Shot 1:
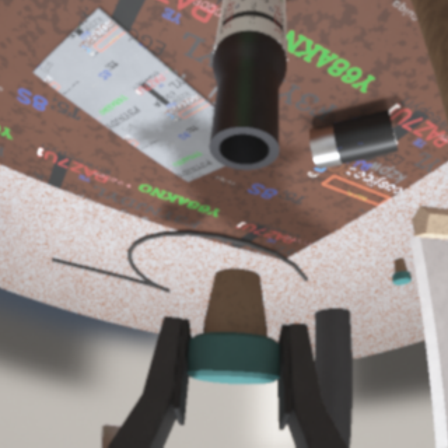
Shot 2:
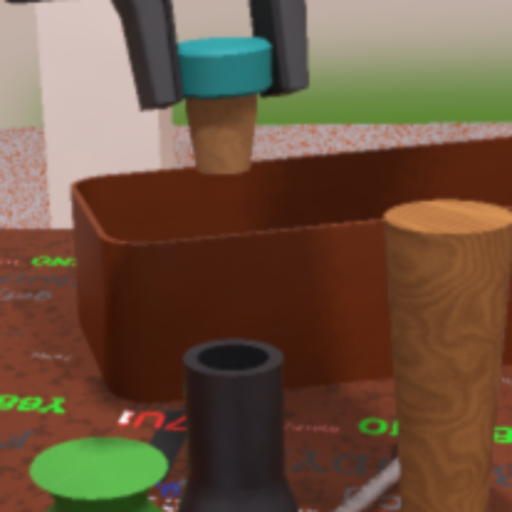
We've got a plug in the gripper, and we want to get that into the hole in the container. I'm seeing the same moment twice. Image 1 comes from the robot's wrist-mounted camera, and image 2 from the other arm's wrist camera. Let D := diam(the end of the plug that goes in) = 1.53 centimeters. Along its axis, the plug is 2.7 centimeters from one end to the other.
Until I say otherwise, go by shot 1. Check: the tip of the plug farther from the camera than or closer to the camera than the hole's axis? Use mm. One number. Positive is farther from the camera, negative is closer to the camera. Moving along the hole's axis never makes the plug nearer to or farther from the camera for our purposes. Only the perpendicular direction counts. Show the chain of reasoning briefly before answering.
Shot 1: tip at (237, 276), hole at (244, 150)
Shot 2: tip at (223, 168), hole at (232, 357)
Let g be the gap along the axis, d the offset away from shot 1's camera, and s the offset to the right in shot 1
s ≈ 0.1 mm
In shot 1 it looks 32.4 mm out along the axis: 0.8 g + 0.6 d = 32.4
In shot 2 it looks 40.7 mm out along the axis: 0.93 g - 0.35 d + 0.12 s = 40.7
Solving: g = 42.7 mm, d = -2.9 mm
Answer: -2.9
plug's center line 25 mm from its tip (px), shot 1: (233, 372)
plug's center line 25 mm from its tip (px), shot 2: (219, 52)
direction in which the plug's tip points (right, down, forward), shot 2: [0.08, 0.96, 0.27]
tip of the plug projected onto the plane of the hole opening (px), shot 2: (229, 352)
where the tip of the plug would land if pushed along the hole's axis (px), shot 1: (244, 144)
